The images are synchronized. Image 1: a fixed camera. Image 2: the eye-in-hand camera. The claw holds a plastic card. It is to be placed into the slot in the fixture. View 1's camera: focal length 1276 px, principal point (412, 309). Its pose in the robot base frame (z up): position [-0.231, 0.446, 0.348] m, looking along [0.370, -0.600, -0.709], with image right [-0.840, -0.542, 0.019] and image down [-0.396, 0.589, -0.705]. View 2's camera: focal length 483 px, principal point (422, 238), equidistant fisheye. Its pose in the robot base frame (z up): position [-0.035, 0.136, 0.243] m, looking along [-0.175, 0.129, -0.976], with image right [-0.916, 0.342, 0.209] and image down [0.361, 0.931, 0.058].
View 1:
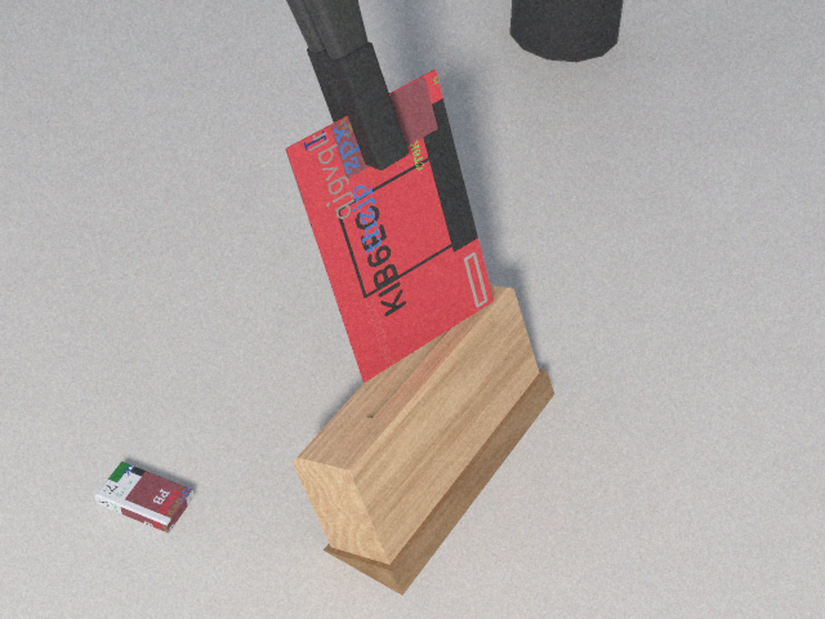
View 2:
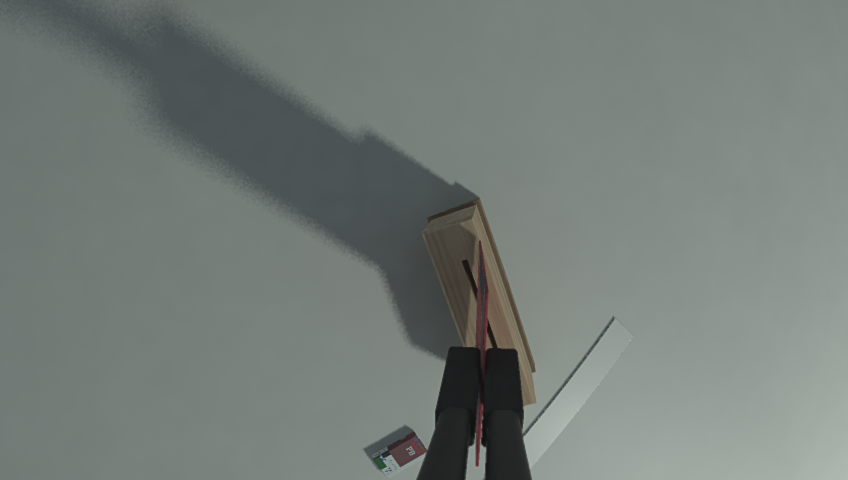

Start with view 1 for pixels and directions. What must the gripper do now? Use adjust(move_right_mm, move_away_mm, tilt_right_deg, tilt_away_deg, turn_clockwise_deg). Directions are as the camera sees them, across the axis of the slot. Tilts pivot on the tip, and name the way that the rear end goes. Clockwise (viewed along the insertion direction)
adjust(-6.4, -6.3, -3, 2, -20)
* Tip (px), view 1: (430, 340)
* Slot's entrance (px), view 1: (417, 362)
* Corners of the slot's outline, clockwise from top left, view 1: (458, 311), (464, 312), (372, 418), (365, 416)
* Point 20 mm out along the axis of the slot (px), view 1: (399, 313)
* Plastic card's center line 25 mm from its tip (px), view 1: (412, 278)
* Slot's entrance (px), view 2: (484, 316)
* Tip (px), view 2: (477, 300)
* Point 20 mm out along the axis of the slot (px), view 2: (483, 333)
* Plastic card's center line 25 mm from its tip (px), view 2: (478, 318)
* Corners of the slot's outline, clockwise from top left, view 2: (461, 260), (467, 259), (505, 368), (499, 370)
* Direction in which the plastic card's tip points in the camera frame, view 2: [0.10, -0.15, 0.98]
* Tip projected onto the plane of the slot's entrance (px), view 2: (478, 299)
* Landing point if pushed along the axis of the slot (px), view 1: (432, 346)
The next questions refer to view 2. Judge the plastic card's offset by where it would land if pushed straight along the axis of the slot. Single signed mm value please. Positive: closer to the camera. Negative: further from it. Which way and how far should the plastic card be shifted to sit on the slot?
-8.3
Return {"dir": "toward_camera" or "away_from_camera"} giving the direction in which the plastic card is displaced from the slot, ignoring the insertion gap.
{"dir": "toward_camera"}
